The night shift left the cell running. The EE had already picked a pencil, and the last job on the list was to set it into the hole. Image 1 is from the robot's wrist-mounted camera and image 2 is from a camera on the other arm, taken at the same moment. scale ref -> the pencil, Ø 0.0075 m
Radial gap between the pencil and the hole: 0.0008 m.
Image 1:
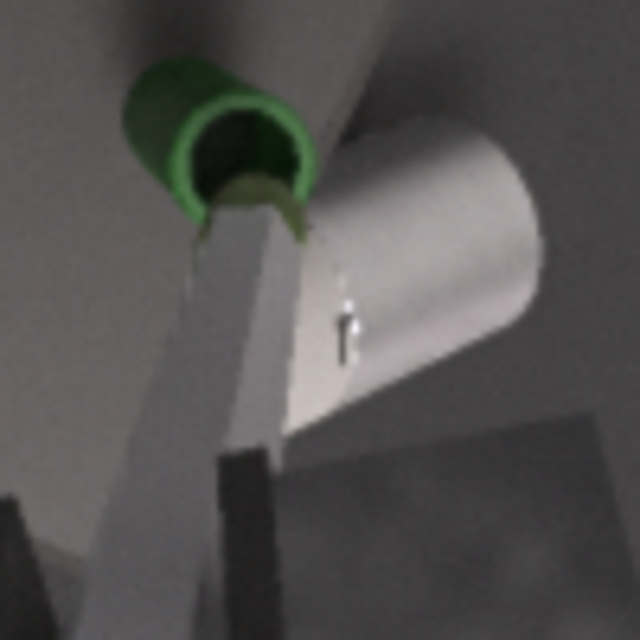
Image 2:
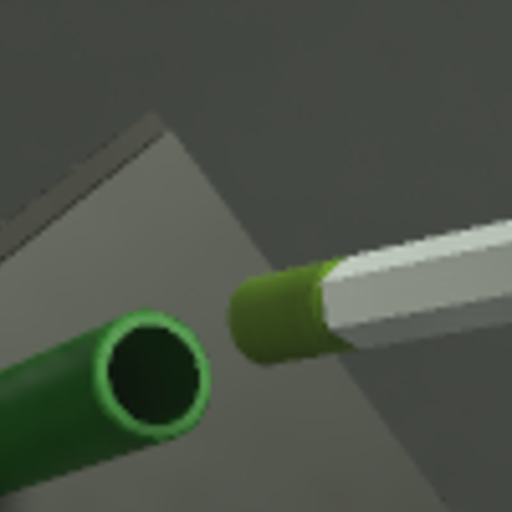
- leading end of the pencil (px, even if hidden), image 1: (256, 224)
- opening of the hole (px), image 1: (244, 164)
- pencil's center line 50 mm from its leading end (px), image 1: (219, 380)
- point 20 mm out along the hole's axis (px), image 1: (284, 196)
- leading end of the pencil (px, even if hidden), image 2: (255, 322)
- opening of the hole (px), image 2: (154, 375)
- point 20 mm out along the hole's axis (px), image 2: (264, 332)
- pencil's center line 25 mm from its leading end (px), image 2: (464, 280)
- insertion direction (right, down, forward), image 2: [-0.51, 0.20, 0.84]
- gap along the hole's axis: 14.6 mm
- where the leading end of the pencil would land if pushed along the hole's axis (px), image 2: (176, 354)
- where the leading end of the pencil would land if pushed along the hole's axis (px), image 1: (228, 199)
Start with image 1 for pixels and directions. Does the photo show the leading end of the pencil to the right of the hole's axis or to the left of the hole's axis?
left
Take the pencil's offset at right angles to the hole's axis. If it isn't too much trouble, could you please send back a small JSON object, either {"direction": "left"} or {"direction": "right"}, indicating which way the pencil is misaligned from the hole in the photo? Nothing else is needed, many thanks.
{"direction": "left"}
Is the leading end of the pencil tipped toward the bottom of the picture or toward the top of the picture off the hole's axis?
up
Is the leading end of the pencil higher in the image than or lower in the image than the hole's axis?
lower
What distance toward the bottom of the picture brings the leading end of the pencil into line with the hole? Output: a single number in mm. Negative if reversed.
-2.7
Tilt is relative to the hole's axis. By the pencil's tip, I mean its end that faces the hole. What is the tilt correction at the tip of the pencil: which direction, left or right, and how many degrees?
Left, 11°
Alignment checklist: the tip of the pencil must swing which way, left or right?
left
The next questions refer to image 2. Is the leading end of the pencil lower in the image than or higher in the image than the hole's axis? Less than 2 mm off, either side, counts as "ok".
ok
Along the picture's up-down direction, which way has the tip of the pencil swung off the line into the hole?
Upward
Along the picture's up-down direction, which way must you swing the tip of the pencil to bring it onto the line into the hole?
Downward
